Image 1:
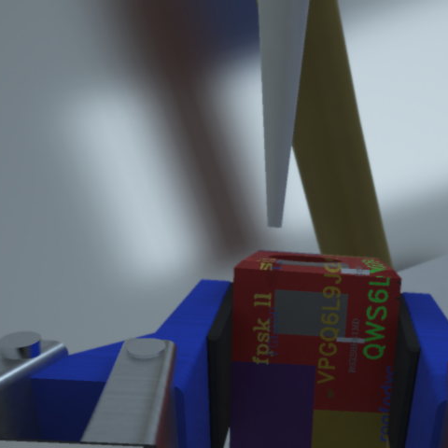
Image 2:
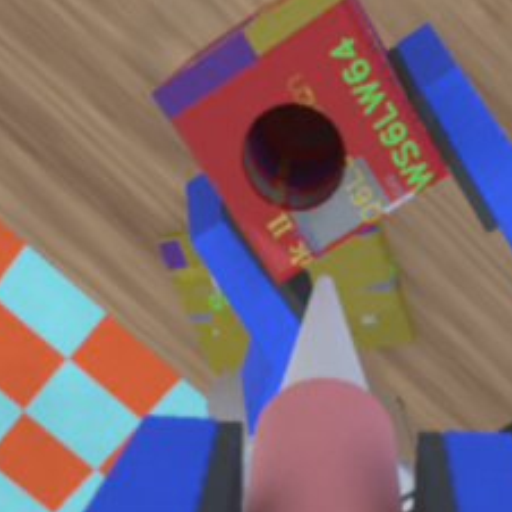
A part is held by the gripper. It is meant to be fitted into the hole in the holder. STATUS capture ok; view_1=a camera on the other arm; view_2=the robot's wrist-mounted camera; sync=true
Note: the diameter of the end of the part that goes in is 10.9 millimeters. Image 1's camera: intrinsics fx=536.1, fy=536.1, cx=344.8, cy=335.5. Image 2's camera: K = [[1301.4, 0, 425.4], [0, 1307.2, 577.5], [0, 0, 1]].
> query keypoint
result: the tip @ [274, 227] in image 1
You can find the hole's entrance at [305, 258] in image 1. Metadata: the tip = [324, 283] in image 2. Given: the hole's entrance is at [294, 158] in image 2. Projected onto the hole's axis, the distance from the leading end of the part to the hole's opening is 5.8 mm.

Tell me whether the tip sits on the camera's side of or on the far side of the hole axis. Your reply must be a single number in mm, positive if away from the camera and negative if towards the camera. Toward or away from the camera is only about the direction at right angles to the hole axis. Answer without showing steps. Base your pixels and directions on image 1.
-14
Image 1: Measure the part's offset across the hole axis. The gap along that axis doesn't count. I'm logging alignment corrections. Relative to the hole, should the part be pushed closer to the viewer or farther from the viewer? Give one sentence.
It should be pushed farther from the viewer.
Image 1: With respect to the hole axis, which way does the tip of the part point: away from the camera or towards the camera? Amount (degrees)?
Away, 1 degree
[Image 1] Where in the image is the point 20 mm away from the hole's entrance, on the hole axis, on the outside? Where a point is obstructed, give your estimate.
[311, 145]
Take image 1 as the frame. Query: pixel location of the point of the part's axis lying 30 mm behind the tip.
[283, 13]
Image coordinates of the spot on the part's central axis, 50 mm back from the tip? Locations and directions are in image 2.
[324, 421]
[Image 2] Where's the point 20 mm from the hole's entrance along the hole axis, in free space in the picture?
[288, 186]
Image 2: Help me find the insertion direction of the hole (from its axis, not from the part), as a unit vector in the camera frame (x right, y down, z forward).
[-0.06, -0.45, 0.89]
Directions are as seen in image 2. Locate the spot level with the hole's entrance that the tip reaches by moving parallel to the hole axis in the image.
[325, 273]
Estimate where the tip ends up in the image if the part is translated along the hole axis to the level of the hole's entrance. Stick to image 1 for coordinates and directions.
[273, 264]
